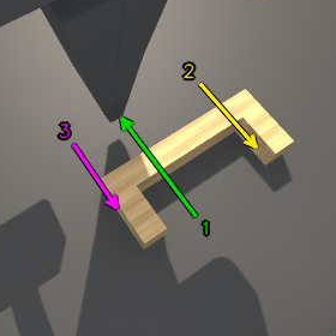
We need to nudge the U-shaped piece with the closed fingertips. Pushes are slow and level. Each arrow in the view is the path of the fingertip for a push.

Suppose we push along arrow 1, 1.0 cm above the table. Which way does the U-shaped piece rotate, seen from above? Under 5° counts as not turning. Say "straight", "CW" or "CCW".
CW
